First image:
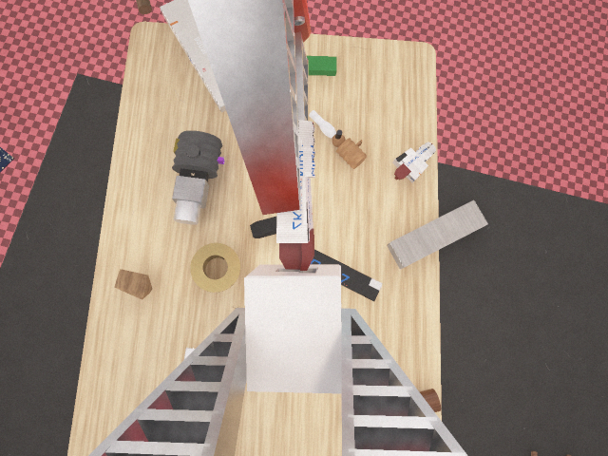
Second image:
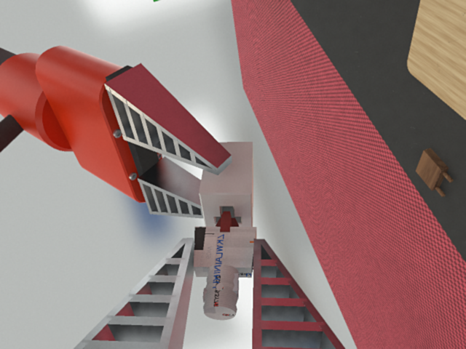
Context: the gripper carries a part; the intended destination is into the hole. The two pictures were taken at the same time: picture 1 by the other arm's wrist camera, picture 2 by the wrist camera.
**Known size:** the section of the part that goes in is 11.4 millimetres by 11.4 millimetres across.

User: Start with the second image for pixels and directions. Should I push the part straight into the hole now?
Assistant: Yes. It's lined up and straight, so guide it straight in.
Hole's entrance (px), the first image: (296, 269)
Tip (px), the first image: (296, 268)
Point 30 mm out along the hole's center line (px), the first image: (295, 181)
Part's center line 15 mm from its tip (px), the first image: (296, 225)
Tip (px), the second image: (227, 215)
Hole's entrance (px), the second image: (227, 215)
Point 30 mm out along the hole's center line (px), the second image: (223, 269)
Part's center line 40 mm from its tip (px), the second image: (221, 292)
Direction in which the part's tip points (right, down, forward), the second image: [0.06, -0.71, 0.71]
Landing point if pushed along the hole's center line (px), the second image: (227, 215)
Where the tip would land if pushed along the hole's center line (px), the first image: (296, 269)
